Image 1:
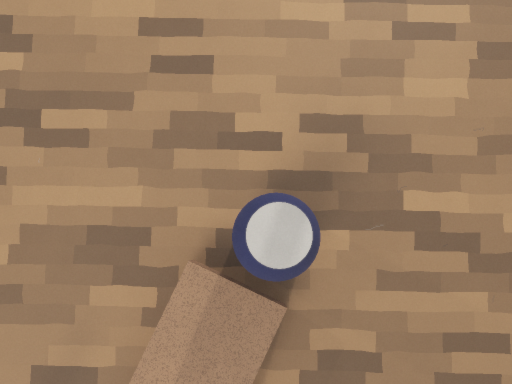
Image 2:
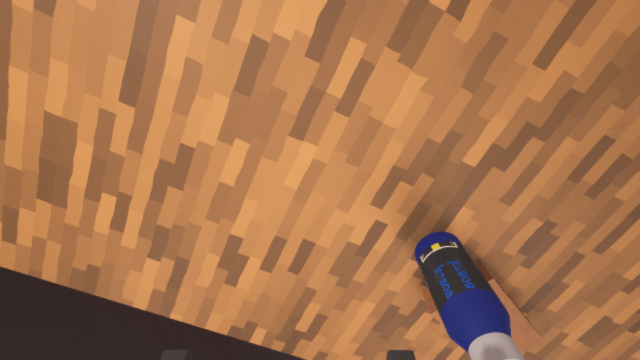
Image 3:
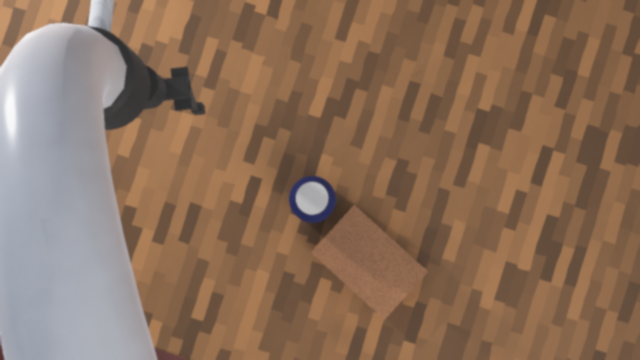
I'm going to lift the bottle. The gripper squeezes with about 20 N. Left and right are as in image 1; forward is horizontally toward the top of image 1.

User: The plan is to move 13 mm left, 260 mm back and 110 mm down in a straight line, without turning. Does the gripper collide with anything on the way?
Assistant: Yes
